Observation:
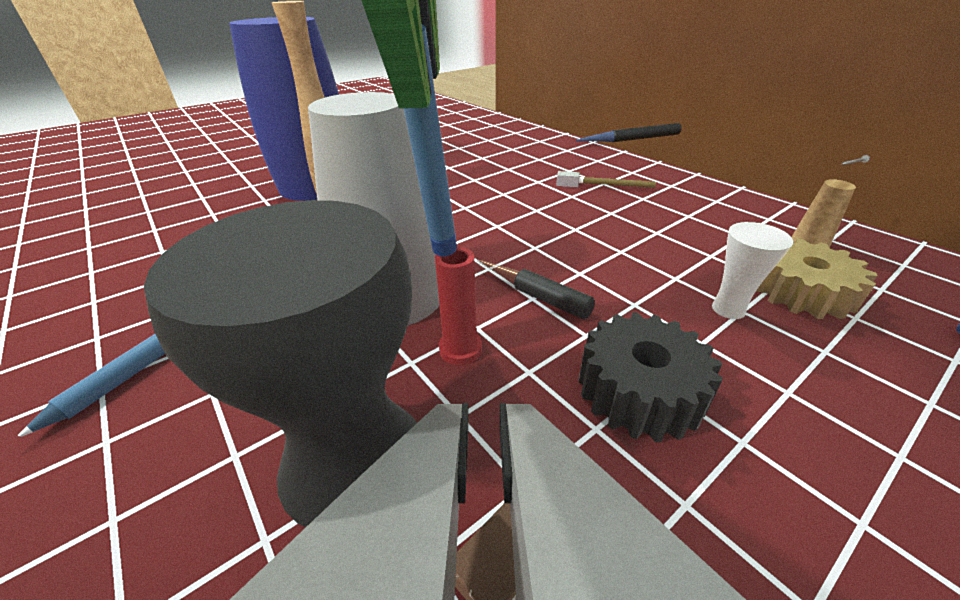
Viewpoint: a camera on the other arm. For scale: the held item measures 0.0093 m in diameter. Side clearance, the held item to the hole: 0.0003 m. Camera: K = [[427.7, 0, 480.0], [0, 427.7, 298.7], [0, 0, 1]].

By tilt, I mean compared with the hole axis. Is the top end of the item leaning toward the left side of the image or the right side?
Left side
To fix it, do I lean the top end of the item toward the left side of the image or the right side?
Right side
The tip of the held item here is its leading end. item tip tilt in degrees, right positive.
3.8
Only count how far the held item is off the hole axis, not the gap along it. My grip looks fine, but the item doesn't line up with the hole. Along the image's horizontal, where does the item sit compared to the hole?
To the left of it.
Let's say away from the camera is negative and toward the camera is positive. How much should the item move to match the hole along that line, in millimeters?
+3.8 mm
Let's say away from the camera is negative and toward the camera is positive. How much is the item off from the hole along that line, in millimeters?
-3.8 mm
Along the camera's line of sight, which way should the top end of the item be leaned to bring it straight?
Away from the camera
